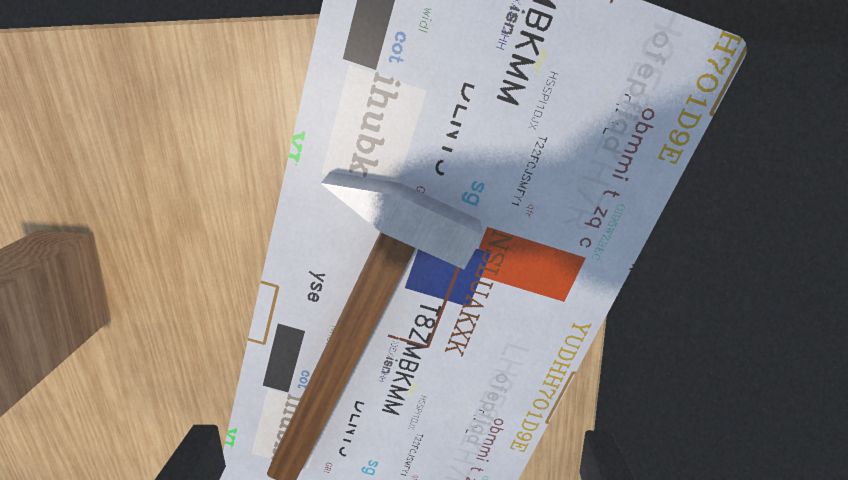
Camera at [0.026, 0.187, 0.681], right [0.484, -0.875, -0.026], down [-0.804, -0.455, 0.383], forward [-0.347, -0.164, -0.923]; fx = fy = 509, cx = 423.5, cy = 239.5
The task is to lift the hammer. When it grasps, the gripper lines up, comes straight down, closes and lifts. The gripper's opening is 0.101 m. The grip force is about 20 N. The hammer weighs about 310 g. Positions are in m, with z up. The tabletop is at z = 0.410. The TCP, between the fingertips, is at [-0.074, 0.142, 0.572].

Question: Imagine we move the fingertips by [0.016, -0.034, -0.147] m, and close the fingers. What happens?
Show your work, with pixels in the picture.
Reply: Open fingertips: [396, 248] and [581, 249]
Their height above the table: 0.015 m
Way in: a finger hits the hammer at [383, 262].
Answer: A finger hits the hammer on the way in.

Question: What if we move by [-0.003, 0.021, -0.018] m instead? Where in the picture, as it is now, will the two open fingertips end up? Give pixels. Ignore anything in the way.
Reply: [178, 383] and [504, 387]

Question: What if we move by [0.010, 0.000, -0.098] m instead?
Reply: [314, 268] and [537, 270]

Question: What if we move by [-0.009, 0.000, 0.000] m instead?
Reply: [211, 466] and [563, 472]

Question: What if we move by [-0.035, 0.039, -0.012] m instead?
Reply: [80, 444] and [400, 449]

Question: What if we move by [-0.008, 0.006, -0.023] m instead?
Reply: [224, 402] and [533, 407]

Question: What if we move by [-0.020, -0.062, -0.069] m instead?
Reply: [400, 413] and [631, 417]

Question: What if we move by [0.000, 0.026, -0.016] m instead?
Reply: [162, 373] and [496, 378]
